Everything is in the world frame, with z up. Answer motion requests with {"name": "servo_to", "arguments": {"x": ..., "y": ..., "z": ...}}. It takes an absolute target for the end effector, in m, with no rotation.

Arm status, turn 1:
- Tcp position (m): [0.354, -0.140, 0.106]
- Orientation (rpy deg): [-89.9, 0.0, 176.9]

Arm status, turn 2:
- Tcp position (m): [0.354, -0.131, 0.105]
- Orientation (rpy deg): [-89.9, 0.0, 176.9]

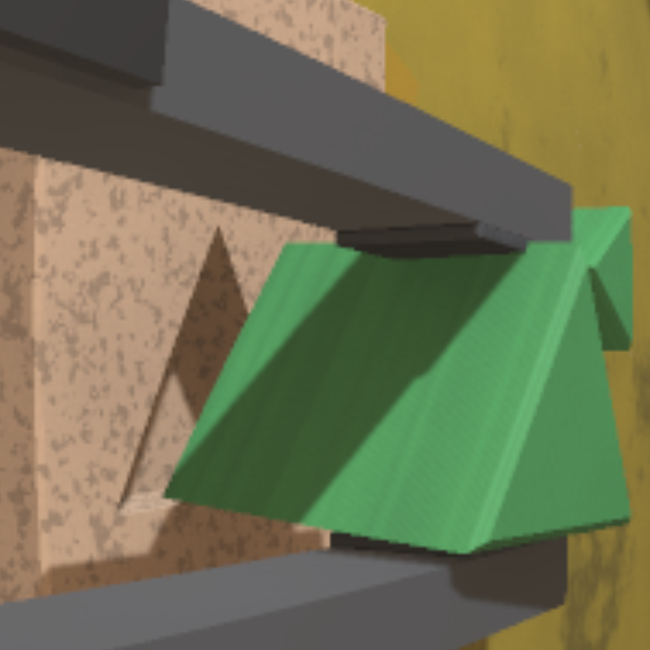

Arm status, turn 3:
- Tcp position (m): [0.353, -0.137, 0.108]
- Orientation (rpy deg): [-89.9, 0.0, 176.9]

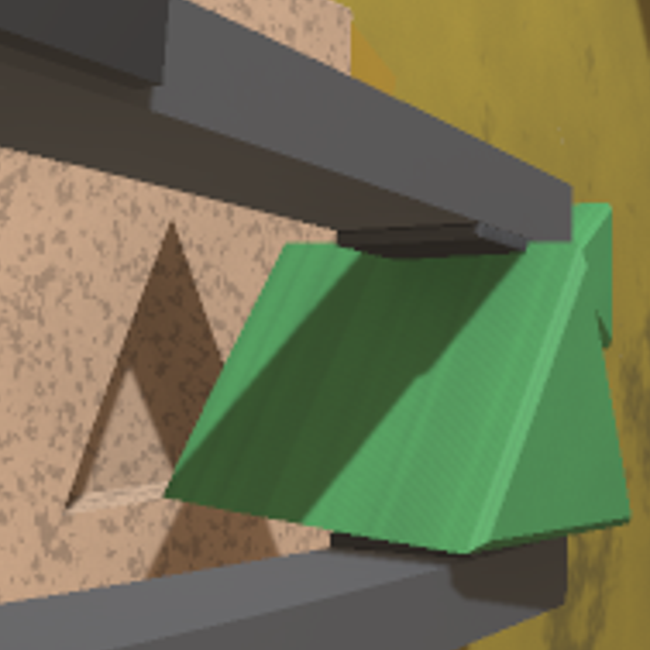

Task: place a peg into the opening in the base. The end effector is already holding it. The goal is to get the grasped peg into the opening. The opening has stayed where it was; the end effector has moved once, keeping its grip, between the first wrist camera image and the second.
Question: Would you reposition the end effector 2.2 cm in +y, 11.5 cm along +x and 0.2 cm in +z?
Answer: {"name": "servo_to", "arguments": {"x": 0.468, "y": -0.115, "z": 0.110}}
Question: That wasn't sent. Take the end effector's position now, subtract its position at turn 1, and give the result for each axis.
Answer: [-0.001, 0.003, 0.002]
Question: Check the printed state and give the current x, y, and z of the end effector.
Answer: [0.353, -0.137, 0.108]
